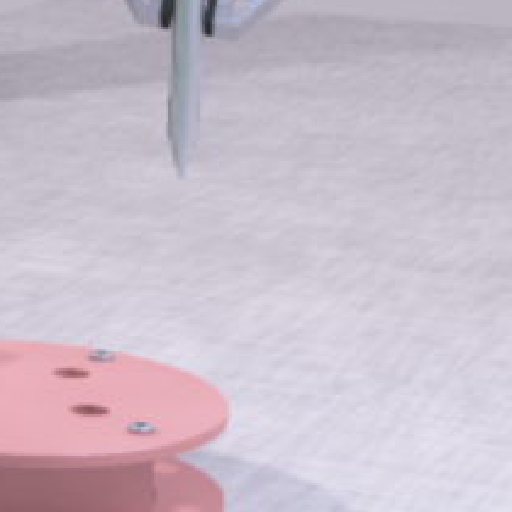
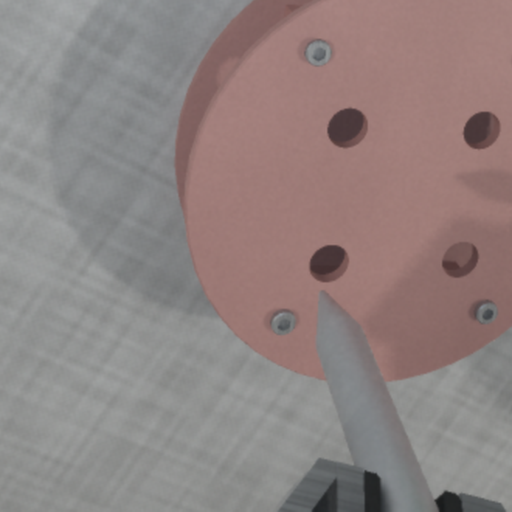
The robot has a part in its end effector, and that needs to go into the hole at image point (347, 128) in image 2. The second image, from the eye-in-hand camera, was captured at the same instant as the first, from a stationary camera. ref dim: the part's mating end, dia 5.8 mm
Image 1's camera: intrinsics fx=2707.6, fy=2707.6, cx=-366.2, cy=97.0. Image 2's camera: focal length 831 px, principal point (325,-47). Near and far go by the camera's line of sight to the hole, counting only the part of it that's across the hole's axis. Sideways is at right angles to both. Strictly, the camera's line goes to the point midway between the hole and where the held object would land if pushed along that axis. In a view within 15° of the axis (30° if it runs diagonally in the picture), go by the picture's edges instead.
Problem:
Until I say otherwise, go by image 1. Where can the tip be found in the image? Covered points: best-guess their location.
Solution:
(180,179)
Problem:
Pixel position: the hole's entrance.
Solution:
(89,410)
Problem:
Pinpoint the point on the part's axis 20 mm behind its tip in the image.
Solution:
(185,72)
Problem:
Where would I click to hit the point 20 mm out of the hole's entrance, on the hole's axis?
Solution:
(93,306)
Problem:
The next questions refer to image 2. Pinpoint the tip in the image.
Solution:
(322,293)
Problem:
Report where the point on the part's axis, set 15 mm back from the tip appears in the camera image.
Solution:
(354,380)
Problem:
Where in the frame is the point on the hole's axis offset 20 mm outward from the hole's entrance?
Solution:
(384,178)
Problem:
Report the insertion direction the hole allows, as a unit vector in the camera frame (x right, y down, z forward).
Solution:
[-0.26, -0.20, 0.95]
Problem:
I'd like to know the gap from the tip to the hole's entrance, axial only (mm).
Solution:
43.6
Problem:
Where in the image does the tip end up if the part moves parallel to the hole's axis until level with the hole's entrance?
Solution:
(258,147)
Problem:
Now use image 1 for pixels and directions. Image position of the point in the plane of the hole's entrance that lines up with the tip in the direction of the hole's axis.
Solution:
(170,406)
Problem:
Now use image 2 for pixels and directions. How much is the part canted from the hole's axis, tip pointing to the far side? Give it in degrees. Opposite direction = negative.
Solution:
-2
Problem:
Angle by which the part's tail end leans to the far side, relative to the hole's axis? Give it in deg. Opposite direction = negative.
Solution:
2
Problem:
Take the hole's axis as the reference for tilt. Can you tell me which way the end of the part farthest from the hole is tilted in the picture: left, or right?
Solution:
Left
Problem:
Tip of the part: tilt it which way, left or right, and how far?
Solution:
2° to the left
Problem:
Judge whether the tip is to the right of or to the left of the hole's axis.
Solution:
left
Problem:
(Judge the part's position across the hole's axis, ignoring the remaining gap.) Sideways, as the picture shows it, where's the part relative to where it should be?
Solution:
Too far left
